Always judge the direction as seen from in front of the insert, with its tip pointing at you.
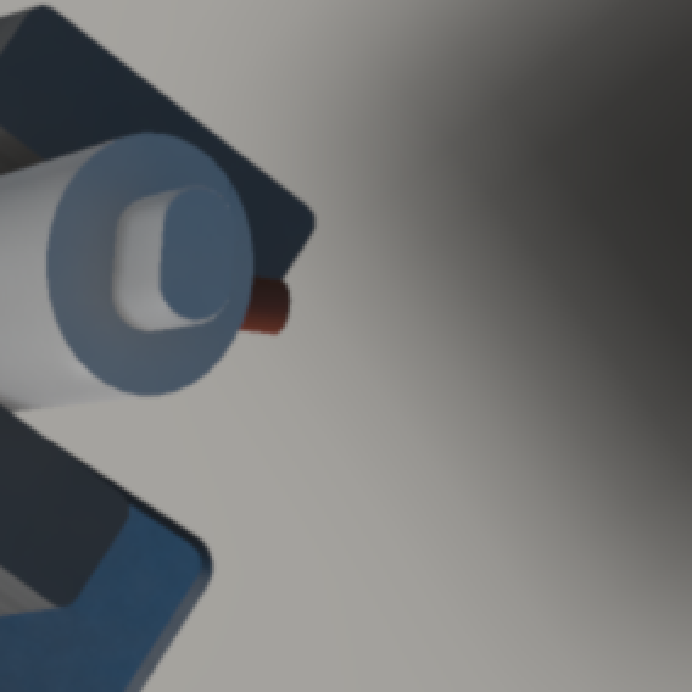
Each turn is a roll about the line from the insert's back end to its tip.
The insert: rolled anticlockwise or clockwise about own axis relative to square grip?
Anticlockwise
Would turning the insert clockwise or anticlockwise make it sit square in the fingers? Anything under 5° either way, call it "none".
Clockwise
